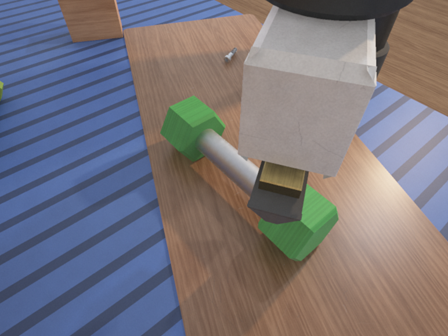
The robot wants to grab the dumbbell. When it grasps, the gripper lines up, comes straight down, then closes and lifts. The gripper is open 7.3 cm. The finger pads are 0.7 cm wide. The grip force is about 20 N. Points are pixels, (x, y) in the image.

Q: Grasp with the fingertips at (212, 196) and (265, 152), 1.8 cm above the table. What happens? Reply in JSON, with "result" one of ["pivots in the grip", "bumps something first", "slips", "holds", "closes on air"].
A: {"result": "holds"}
